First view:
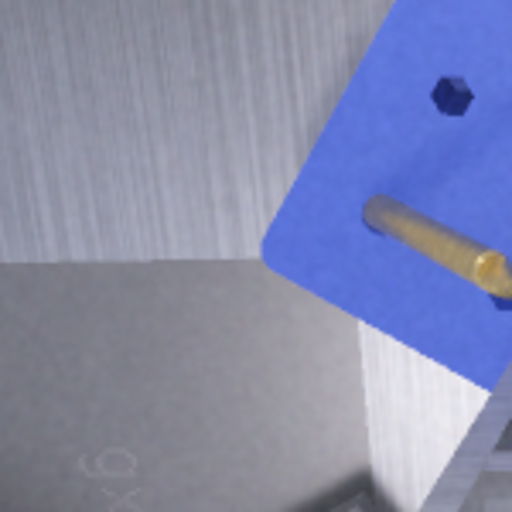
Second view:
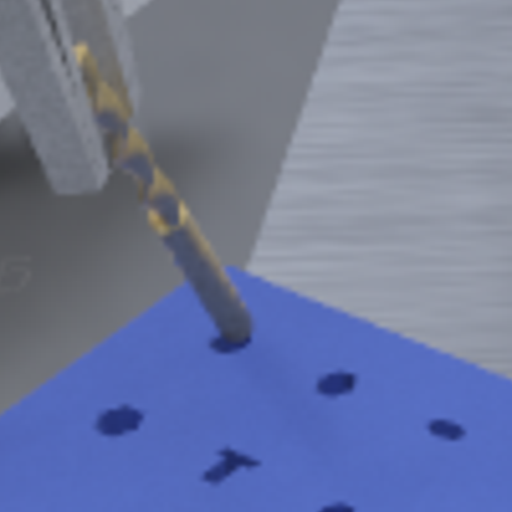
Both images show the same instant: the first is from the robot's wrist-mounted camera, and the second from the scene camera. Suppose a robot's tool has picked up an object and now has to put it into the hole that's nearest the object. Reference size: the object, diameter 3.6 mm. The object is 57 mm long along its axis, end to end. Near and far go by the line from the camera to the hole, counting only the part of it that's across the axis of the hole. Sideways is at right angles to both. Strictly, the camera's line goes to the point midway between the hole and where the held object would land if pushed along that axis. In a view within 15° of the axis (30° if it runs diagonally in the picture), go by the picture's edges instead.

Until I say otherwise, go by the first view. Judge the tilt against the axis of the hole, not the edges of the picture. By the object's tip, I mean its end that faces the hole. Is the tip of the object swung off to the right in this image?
No.

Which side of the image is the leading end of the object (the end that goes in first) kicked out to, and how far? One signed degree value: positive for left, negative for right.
25°

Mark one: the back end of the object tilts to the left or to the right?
right

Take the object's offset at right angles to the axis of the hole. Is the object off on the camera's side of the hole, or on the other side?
the camera's side

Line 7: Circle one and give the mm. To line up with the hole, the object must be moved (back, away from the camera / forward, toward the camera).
Back, away from the camera, 0.8 mm

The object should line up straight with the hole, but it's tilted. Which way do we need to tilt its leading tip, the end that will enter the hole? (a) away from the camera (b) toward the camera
b

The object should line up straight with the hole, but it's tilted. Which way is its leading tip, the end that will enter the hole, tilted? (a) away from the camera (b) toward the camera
a
